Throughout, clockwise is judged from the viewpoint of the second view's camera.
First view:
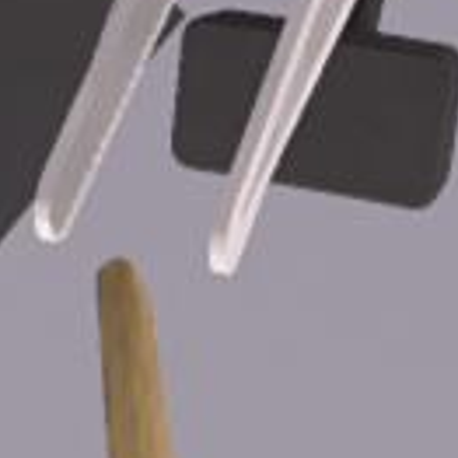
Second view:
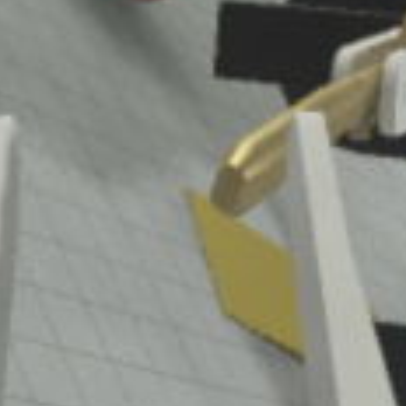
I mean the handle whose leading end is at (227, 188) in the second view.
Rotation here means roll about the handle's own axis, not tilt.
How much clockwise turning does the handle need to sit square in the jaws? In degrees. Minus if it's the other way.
-21
